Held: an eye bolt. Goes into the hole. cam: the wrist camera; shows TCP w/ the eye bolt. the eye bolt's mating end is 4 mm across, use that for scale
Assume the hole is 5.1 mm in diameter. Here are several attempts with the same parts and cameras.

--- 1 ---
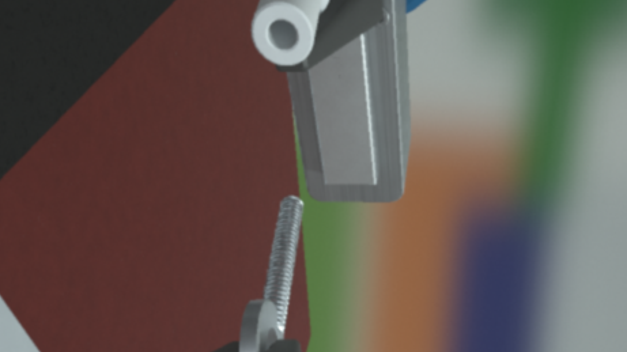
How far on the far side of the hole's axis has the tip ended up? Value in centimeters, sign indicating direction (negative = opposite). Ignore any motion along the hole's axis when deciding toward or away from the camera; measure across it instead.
1.91

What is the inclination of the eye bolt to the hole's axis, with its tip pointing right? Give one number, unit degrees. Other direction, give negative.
0
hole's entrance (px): (282, 35)
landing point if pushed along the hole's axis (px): (302, 143)

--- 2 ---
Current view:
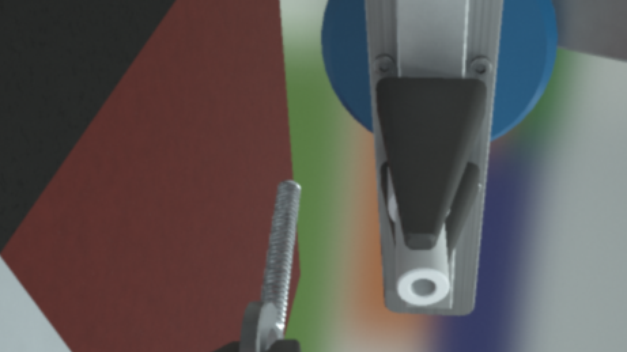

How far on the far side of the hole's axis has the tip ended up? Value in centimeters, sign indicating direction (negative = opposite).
-2.39

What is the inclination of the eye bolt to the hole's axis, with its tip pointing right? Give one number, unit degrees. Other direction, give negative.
0
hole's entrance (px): (422, 288)
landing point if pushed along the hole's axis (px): (289, 187)

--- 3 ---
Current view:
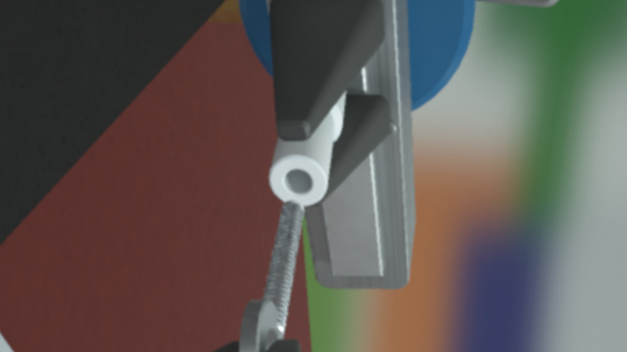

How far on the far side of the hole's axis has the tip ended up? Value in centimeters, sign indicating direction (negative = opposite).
0.00

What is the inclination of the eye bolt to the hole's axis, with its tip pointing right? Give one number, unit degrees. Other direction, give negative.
0
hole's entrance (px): (298, 182)
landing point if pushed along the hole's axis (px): (298, 182)

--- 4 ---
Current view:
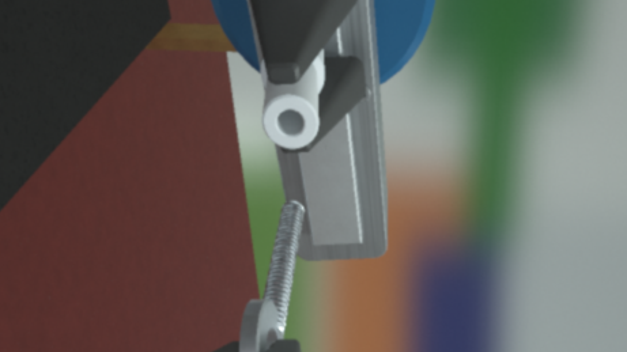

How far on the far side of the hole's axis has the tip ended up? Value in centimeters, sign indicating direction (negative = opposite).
0.62

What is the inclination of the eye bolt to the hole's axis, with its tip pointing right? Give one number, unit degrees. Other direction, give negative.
5
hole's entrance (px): (290, 123)
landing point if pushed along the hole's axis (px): (294, 153)

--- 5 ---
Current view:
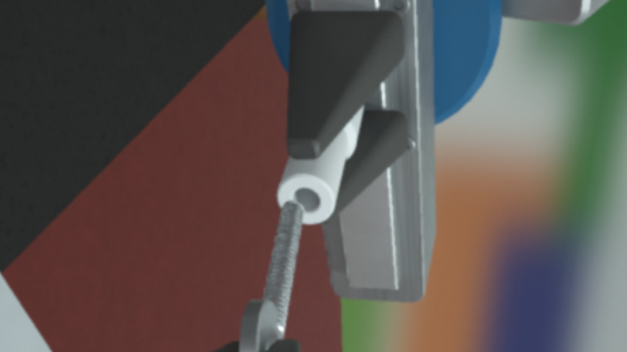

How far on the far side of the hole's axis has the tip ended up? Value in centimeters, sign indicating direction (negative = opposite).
-0.21

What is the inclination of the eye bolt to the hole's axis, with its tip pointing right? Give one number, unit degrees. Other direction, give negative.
-4
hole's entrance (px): (305, 200)
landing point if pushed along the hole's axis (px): (299, 188)

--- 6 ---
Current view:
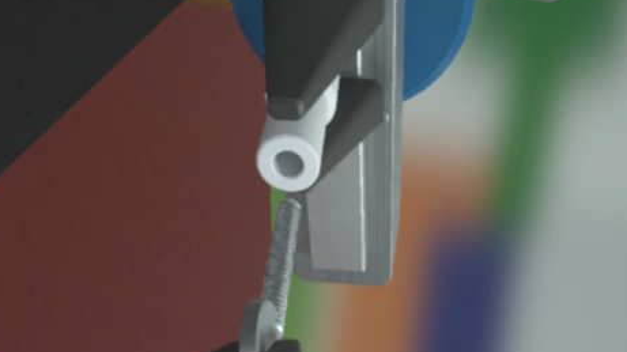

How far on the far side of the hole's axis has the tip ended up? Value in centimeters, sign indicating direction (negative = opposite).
0.65

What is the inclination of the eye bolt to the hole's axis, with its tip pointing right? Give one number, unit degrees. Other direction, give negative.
-1
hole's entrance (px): (287, 165)
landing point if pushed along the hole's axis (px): (290, 199)
